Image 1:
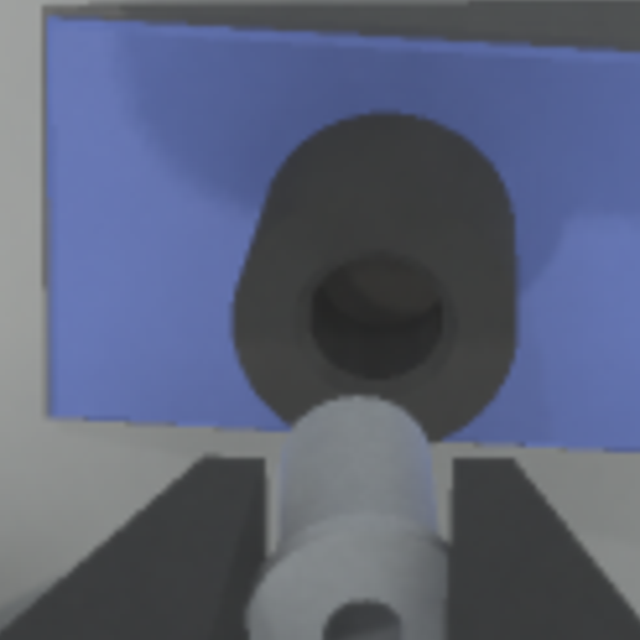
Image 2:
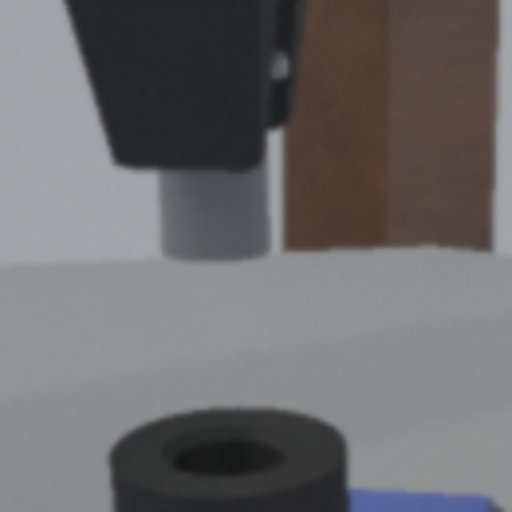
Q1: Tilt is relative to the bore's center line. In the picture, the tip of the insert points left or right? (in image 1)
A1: left
